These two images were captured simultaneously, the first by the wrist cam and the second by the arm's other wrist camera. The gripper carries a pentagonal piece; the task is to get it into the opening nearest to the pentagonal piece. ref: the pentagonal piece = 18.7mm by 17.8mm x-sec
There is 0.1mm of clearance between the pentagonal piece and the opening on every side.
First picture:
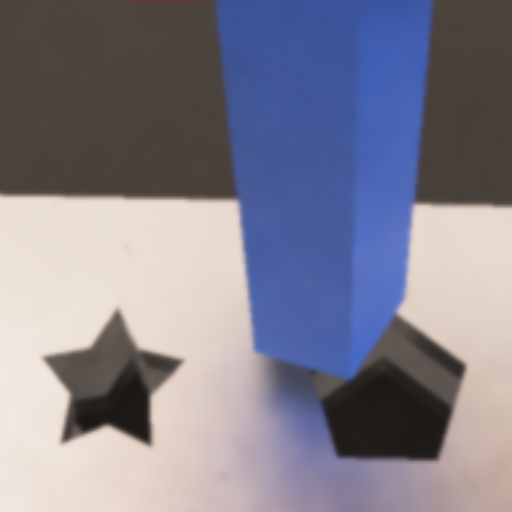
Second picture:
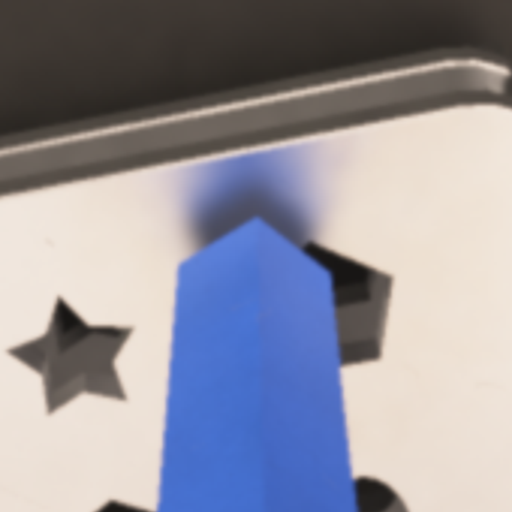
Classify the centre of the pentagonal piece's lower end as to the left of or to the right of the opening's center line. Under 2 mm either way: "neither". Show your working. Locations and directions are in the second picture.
Tip at [251, 290], opening at [324, 311]
Gap along the axis ≈ 7.0 mm
Pushed straight in, it lands at [251, 268]
Its miss has a component of 70.0 px to the left
Scale that way ≈ 7.89 px/mm
Offset = 70.0 / 7.89 = 8.9 mm
=> left
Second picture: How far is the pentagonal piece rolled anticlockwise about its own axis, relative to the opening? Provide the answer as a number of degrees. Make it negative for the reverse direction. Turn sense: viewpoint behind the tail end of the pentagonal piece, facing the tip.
-15
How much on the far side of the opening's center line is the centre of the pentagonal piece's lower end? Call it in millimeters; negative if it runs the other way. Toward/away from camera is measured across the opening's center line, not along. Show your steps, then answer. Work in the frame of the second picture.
The second picture: tip at [251, 290], opening at [324, 311]
The first picture: tip at [321, 303], opening at [387, 389]
Let g be the gap along the axis, d the offset away from the second picture's camera, and s the offset to the right in the second picture
s ≈ -8.9 mm
In the second picture it looks -3.6 mm out along the axis: 0.4 g + 0.91 d + 0.04 s = -3.6
In the first picture it looks 8.7 mm out along the axis: 0.28 g - 0.96 d - 0.03 s = 8.7
Solving: g = 7.1 mm, d = -6.7 mm
=> -6.7
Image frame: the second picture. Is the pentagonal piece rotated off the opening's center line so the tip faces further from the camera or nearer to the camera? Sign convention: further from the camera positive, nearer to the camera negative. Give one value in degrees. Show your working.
If it were straight, the pentagonal piece would be seen about 23° from end-on
It's seen about 22° from end-on
Its tail end leans 23 - 22 = 1° nearer to the camera, so its tip points further from the camera
=> 1
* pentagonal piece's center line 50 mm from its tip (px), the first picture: [318, 115]
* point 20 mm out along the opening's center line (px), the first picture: [392, 334]
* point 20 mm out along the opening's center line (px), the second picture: [332, 379]
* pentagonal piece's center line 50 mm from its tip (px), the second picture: [254, 477]
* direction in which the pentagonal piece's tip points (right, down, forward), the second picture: [0.04, -0.35, 0.94]
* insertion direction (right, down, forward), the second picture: [0.04, -0.37, 0.93]
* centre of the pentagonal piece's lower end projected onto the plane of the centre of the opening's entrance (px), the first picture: [321, 322]
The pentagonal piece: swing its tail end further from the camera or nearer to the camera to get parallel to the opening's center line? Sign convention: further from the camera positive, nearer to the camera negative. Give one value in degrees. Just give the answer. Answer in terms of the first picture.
-1
